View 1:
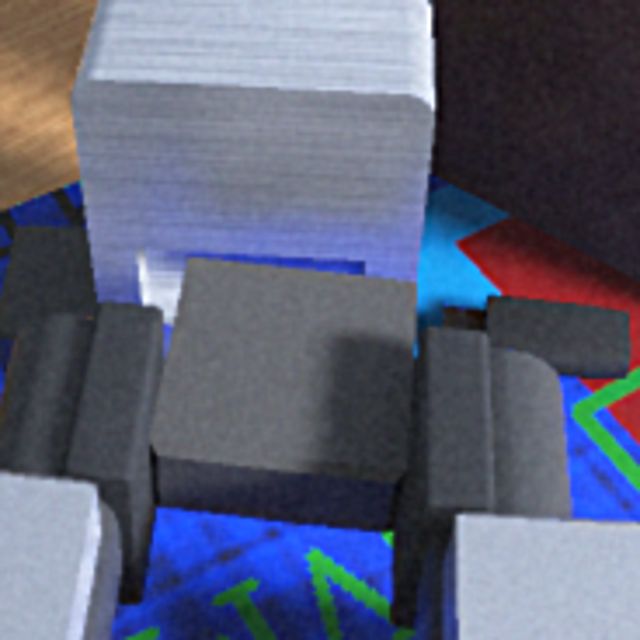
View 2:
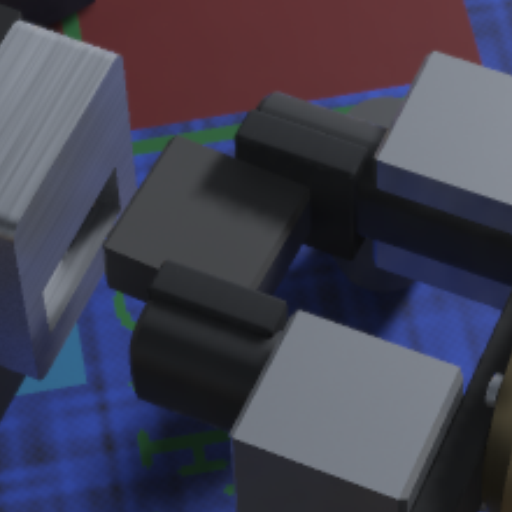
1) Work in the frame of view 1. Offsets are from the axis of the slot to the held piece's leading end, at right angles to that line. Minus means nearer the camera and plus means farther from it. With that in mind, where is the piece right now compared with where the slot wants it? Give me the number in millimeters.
-8.4 mm

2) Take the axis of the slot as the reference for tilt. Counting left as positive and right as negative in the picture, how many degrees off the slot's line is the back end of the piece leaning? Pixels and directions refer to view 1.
2.3°

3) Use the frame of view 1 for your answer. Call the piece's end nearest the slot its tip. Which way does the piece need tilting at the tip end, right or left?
Left

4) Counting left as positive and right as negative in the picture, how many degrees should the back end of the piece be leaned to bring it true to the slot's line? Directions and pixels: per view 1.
-2.3°

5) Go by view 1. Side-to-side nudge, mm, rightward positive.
-5.4 mm

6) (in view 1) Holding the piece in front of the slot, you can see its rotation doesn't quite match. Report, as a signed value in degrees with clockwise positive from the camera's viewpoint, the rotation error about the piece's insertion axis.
+2.3 degrees
